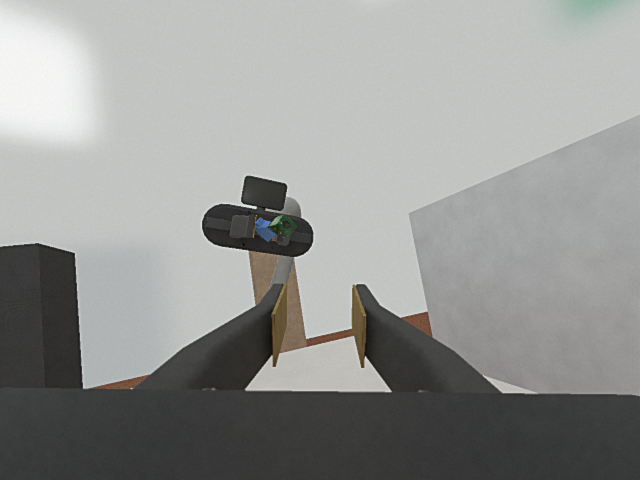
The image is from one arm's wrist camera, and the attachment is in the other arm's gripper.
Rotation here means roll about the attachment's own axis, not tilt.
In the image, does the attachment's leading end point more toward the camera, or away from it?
Toward
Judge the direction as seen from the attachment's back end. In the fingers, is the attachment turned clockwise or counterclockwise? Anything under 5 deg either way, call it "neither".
Counterclockwise
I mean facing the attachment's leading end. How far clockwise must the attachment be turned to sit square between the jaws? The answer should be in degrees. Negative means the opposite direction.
-30
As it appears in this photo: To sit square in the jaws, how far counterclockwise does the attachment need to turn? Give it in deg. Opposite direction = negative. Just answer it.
30
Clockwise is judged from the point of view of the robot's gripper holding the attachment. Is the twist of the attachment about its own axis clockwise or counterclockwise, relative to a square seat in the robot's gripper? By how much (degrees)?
Counterclockwise, 30 deg
